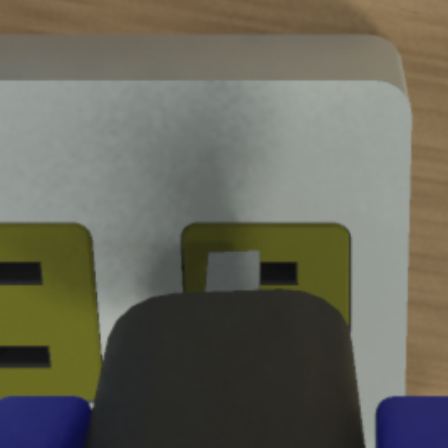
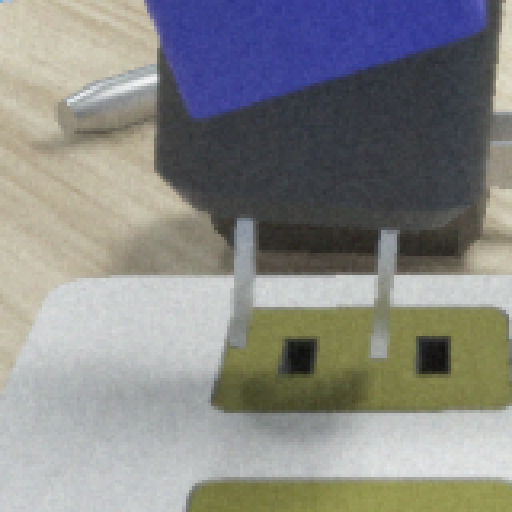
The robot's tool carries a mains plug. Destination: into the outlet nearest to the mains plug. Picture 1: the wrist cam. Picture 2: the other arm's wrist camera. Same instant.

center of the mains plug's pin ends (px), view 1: [236, 296]
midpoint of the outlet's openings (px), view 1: [267, 315]
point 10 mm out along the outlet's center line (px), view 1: [262, 361]
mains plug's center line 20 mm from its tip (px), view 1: [231, 411]
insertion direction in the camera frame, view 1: [0.00, -0.30, 0.96]
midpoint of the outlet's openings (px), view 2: [366, 356]
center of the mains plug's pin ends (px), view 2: [310, 342]
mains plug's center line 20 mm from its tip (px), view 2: [324, 133]
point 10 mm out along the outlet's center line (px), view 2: [363, 259]
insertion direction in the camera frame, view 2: [0.02, 0.91, 0.42]
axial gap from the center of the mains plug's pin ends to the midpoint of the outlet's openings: 3.3 mm
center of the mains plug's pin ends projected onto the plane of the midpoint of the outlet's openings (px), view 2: [311, 374]
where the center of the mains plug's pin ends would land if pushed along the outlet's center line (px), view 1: [238, 283]
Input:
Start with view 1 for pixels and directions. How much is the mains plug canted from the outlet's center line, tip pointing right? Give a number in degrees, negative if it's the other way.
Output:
-5
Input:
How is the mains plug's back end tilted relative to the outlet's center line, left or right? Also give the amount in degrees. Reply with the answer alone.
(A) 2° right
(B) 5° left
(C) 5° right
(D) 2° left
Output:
C
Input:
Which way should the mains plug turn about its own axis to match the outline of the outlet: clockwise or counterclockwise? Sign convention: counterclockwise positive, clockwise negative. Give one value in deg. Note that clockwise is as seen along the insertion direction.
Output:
0
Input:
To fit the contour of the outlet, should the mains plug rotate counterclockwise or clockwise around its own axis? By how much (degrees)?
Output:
0°
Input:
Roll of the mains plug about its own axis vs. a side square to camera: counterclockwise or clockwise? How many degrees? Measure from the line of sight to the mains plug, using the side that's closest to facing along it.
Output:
counterclockwise, 4°
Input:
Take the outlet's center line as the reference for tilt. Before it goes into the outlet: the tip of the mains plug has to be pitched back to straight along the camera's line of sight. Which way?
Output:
Away from the lens
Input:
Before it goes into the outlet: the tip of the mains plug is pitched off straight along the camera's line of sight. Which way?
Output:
Toward the lens
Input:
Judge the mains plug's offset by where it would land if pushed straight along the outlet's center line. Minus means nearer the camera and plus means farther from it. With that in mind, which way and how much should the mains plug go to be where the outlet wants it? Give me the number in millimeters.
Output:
+4.3 mm
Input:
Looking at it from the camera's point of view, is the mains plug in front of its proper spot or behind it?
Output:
front
